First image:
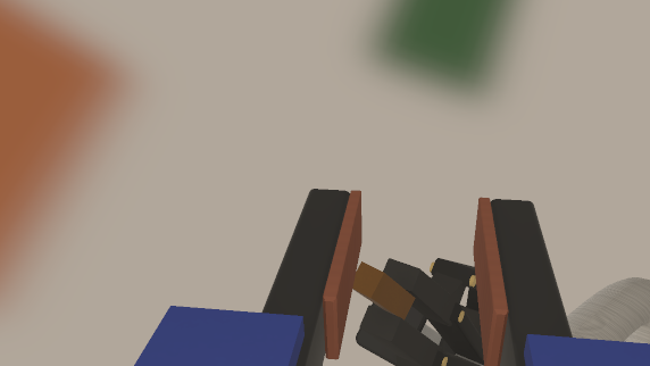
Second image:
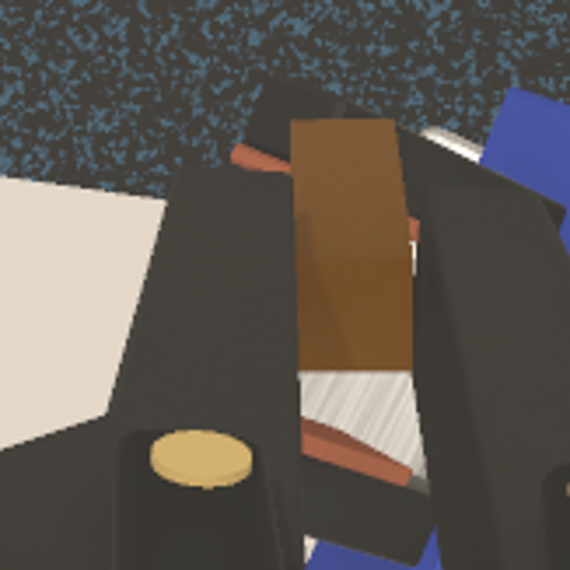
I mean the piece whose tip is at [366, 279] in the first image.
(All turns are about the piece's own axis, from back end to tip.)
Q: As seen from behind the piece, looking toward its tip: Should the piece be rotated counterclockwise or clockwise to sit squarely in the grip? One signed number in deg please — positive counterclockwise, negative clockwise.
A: -6
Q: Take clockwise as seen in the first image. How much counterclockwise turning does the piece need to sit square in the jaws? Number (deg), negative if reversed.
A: 6
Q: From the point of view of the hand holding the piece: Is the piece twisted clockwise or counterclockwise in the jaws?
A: counterclockwise
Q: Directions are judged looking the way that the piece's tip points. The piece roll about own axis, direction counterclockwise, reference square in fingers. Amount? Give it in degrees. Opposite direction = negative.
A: 6
